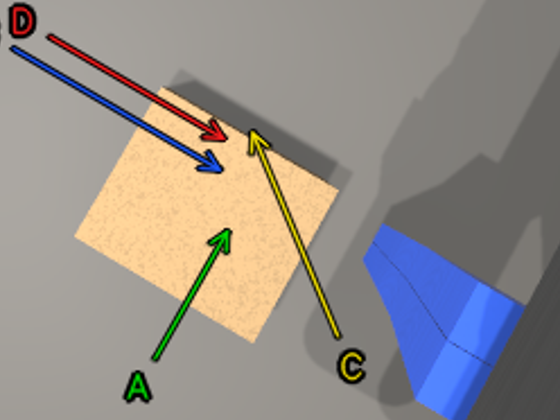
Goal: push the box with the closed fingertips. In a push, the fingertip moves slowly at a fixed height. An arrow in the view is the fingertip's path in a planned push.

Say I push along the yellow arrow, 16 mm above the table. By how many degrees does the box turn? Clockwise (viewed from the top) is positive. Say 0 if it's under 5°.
-35
